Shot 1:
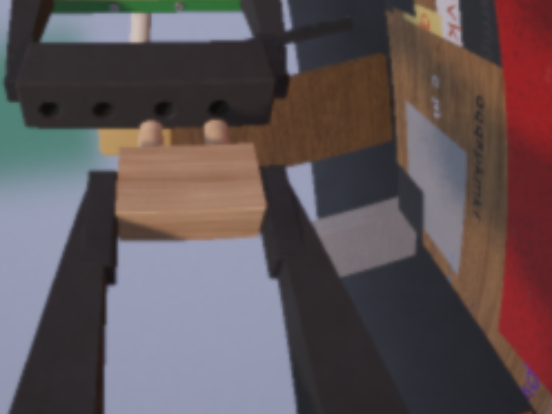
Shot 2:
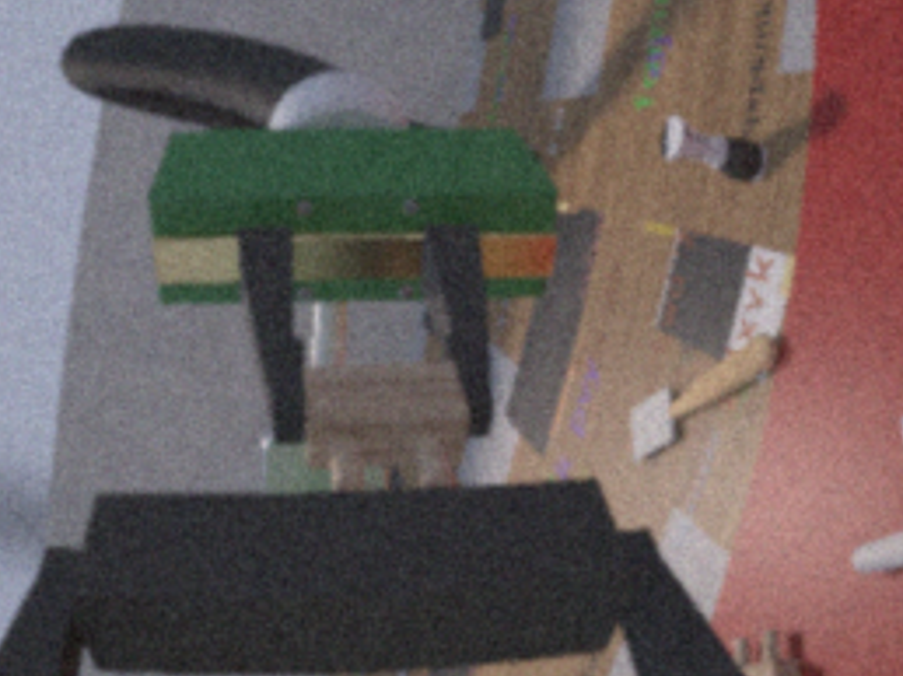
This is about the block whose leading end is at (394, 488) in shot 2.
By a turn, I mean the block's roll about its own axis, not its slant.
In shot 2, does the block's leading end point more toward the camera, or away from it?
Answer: Toward
